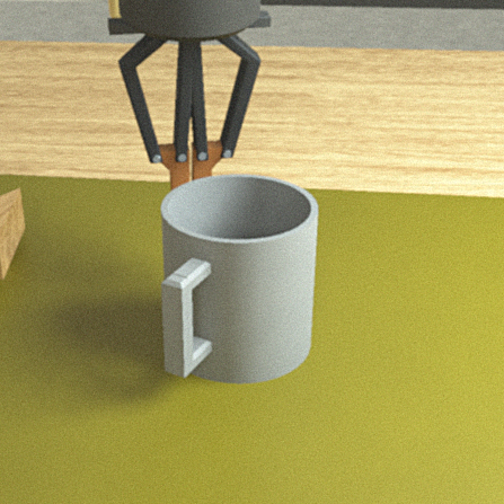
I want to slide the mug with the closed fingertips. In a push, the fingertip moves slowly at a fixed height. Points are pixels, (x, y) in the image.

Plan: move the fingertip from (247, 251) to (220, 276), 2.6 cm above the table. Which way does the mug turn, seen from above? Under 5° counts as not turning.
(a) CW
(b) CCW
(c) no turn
b
